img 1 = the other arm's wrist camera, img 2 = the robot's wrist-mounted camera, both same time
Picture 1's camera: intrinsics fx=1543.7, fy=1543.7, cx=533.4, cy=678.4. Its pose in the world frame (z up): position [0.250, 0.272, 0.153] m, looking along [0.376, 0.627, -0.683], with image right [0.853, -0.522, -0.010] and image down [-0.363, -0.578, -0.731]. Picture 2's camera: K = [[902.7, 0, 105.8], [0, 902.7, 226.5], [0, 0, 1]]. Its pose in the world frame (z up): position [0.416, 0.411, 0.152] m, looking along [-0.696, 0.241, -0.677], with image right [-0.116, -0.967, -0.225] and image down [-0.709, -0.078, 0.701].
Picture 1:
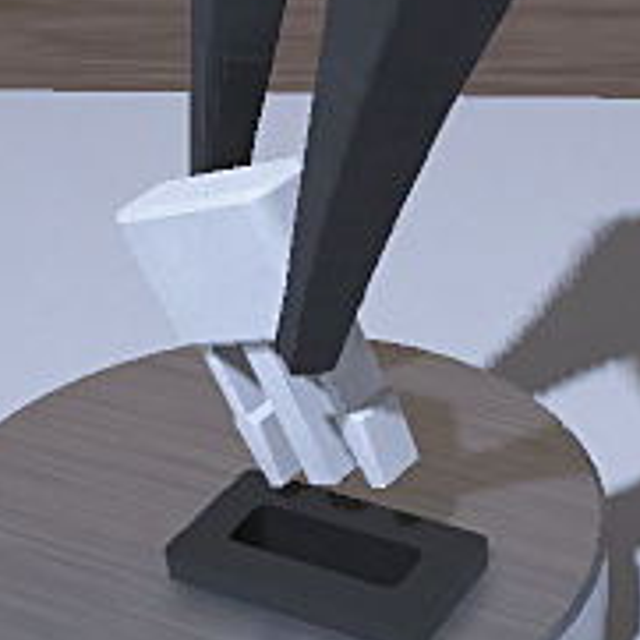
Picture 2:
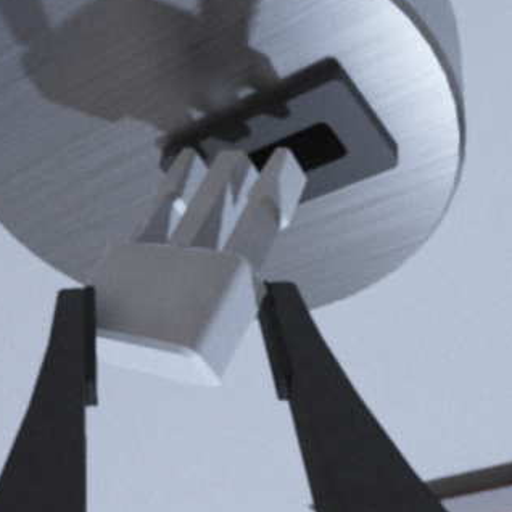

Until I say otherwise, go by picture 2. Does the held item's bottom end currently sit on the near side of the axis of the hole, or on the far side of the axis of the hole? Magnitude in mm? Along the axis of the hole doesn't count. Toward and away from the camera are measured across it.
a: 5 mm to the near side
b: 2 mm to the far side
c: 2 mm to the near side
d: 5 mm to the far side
a

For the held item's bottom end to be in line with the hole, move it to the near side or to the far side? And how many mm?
Far side, 5 mm

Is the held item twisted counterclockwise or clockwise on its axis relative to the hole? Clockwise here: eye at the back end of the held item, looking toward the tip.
Clockwise

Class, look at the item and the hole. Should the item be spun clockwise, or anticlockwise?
anticlockwise

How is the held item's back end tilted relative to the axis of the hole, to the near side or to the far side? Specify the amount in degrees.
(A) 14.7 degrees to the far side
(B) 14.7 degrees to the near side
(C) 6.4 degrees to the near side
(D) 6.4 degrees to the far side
A

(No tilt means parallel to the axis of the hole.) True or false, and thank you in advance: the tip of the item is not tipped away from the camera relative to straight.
True

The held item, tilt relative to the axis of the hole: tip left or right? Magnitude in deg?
Right, 16.2 degrees

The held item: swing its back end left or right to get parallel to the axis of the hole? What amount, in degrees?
Right, 16.2 degrees

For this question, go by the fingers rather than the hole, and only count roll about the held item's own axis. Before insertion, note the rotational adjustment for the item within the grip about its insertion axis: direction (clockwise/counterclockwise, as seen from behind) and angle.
Clockwise, 35.9°

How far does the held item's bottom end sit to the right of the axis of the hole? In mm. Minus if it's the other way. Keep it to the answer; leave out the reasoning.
-5
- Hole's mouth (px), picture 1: (325, 544)
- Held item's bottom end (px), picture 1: (343, 471)
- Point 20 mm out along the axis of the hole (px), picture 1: (308, 414)
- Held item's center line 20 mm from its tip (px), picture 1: (277, 334)
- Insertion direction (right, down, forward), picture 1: [0.01, 0.73, 0.68]
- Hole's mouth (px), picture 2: (273, 164)
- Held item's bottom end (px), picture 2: (242, 163)
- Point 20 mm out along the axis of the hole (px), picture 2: (261, 244)
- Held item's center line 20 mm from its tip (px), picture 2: (190, 256)
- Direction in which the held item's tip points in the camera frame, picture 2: [0.48, -0.77, 0.41]
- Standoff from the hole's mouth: 7 mm
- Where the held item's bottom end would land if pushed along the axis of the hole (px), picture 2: (247, 138)
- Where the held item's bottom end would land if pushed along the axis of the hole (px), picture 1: (348, 512)
